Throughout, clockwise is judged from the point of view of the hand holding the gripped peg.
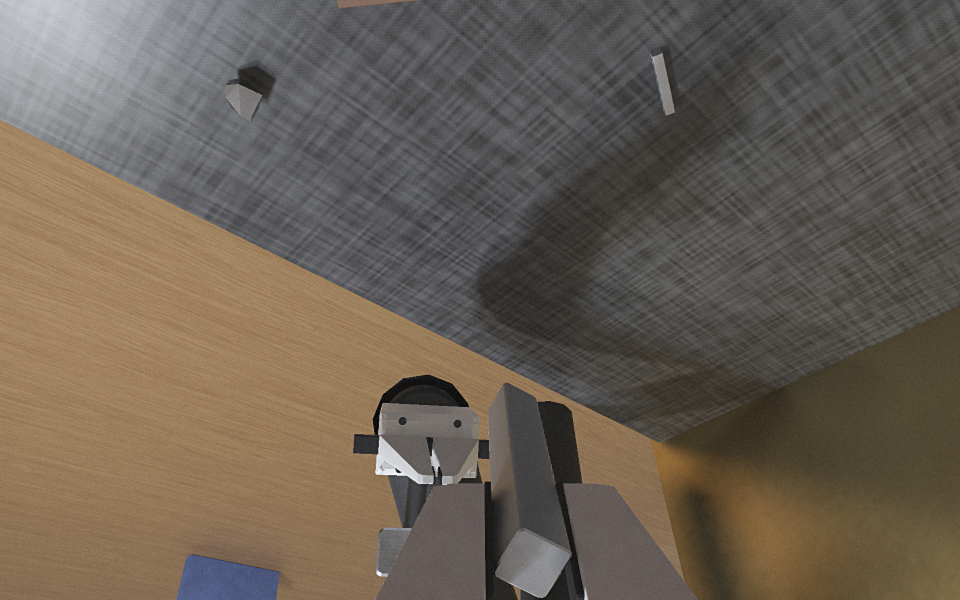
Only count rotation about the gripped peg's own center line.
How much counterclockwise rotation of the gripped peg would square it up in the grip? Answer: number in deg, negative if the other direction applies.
29
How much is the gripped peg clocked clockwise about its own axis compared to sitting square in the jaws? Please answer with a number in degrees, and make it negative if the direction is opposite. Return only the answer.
29
